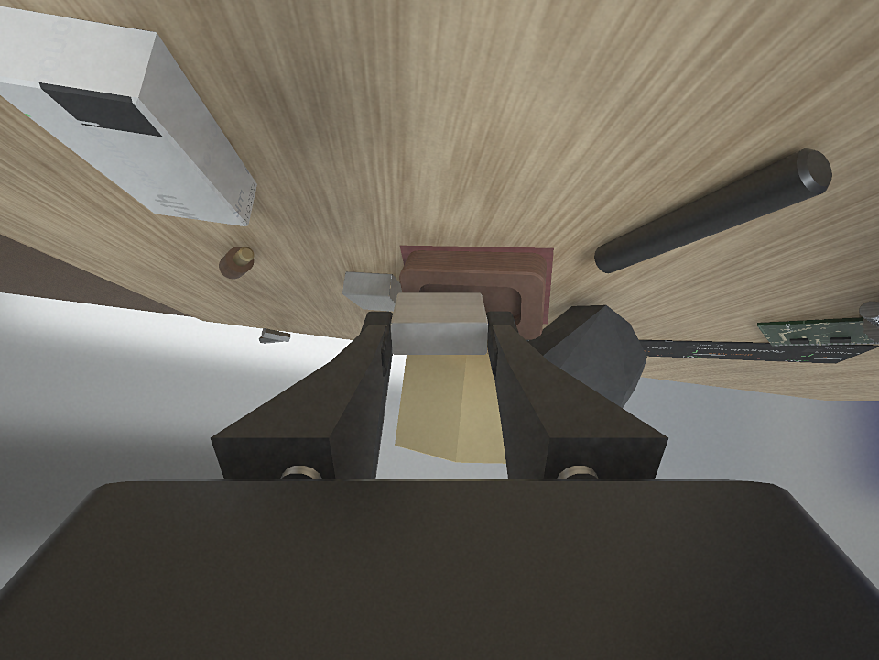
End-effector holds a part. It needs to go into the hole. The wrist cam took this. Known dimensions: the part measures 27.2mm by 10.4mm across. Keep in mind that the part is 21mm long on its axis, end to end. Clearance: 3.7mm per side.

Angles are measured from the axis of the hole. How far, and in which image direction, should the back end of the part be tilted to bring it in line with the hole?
9° to the left
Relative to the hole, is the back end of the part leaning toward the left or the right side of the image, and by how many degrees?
Toward the right side, 9 degrees
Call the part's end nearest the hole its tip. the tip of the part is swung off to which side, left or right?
left
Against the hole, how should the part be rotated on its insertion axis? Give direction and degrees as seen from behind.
Anticlockwise 5°
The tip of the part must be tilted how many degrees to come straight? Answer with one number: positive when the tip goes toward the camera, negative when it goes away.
+19°
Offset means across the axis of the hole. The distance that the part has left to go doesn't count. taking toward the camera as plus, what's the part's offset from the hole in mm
+2.2 mm
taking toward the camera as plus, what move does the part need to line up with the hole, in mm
-2.2 mm
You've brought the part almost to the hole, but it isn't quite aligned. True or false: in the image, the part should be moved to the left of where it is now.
False
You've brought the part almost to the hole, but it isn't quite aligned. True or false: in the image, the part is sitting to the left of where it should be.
True
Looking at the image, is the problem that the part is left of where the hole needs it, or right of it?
It's left of it.
